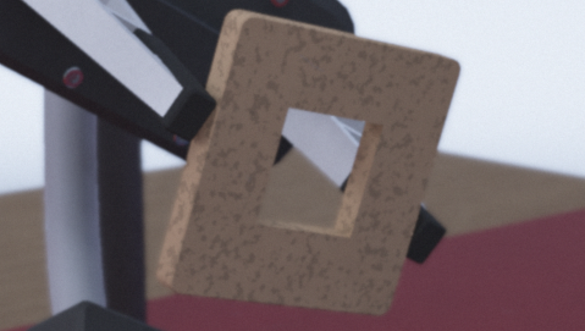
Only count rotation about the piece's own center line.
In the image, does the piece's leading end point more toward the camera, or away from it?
Toward
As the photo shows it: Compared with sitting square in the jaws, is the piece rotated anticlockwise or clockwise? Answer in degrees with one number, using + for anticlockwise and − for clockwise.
+15
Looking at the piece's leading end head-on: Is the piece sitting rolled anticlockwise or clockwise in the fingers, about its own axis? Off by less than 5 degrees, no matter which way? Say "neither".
Anticlockwise
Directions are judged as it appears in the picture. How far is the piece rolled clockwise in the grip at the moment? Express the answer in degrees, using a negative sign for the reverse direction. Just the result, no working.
-15
